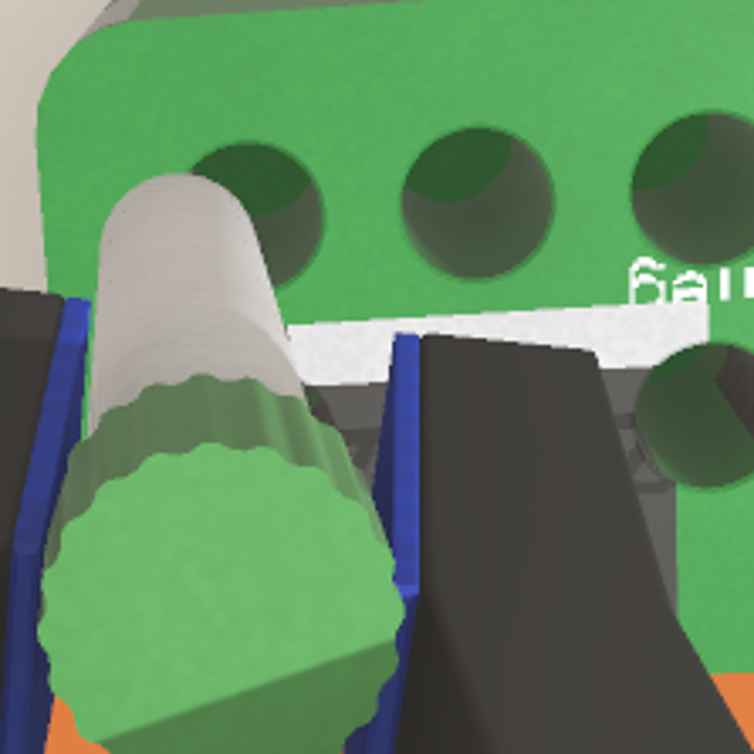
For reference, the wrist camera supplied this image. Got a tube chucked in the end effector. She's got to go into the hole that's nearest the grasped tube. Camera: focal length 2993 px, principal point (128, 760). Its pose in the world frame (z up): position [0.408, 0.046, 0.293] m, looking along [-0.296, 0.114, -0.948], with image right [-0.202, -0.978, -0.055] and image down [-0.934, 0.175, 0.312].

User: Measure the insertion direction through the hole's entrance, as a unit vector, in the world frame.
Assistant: [0.00, 0.00, -1.00]

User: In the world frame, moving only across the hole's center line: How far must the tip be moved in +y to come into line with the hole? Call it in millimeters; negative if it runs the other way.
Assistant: -3.9

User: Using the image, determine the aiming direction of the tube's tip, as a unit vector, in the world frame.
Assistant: [0.00, 0.06, -1.00]

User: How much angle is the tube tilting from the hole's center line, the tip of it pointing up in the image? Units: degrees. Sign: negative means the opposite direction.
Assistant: -0.9

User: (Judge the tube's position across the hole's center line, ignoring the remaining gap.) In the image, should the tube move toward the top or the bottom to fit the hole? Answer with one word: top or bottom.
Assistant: bottom

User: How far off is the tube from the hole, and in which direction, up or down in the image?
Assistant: 1.7 mm up

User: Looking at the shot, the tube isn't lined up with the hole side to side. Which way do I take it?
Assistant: Right

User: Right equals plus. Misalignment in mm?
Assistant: -4.3 mm

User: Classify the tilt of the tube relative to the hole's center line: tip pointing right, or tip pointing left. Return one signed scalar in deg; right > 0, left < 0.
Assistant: -3.1

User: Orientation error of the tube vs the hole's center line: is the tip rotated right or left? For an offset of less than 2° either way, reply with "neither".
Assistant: left

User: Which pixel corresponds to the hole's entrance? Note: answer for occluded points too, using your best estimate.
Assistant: (246, 219)

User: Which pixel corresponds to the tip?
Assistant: (178, 251)

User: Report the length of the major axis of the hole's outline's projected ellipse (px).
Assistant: 150 px

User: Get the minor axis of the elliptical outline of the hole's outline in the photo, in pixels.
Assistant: 148 px

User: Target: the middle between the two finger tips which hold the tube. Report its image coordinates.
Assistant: (223, 490)

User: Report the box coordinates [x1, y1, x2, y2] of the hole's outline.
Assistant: [172, 144, 321, 293]

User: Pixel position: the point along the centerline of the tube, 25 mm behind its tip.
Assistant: (184, 306)

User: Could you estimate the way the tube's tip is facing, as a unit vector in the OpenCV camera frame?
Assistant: [0.00, -0.30, 0.95]

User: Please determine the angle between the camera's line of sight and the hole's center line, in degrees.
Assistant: 8.0°

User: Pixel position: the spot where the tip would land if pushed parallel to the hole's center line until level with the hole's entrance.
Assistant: (192, 197)
